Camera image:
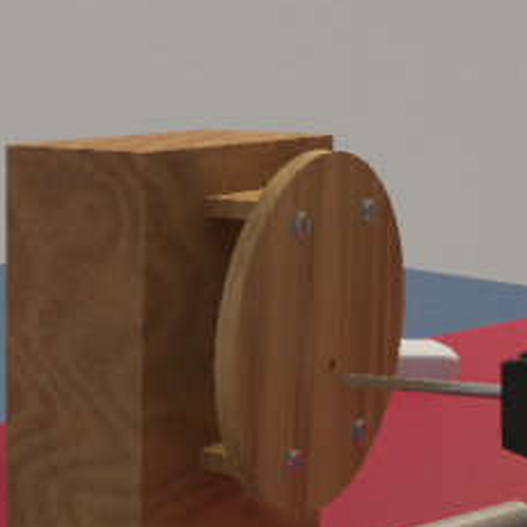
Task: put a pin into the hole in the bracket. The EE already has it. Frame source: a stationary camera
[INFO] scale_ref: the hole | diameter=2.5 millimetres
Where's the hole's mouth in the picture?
(333, 366)

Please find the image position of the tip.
(333, 378)

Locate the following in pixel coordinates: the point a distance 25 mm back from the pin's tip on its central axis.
(479, 390)

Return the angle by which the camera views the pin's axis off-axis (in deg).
64°

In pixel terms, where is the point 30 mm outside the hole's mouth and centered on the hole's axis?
(511, 394)

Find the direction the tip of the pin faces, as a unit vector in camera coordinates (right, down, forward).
[-0.78, -0.03, 0.63]

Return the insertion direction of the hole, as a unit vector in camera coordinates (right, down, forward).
[-0.78, -0.10, 0.62]

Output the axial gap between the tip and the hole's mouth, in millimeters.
0.2 mm

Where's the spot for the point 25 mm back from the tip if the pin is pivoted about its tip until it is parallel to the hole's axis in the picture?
(479, 402)

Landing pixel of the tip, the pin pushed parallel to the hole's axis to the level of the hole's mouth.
(332, 378)

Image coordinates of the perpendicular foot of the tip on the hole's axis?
(333, 366)

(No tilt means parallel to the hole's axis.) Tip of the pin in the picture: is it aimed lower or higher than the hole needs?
lower

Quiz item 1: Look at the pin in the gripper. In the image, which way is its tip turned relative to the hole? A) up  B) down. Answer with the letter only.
B
